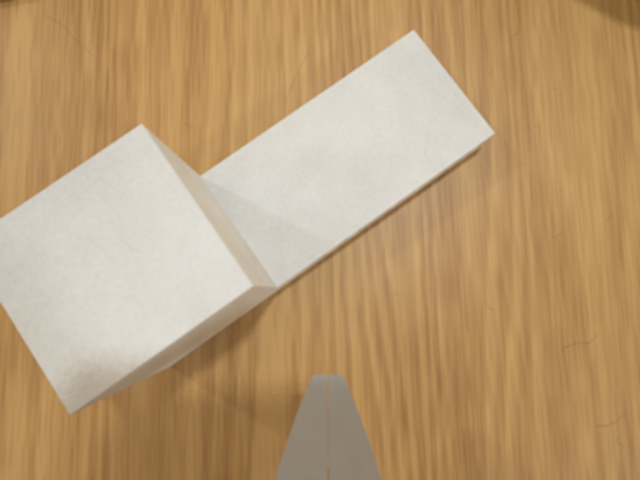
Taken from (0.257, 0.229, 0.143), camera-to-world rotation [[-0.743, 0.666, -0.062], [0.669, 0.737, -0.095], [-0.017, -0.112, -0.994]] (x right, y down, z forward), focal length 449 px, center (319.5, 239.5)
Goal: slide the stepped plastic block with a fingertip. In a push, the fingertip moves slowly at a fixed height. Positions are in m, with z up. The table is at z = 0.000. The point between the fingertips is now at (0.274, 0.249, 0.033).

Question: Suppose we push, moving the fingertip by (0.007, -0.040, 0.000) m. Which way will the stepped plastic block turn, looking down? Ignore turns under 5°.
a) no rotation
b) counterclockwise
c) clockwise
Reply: c
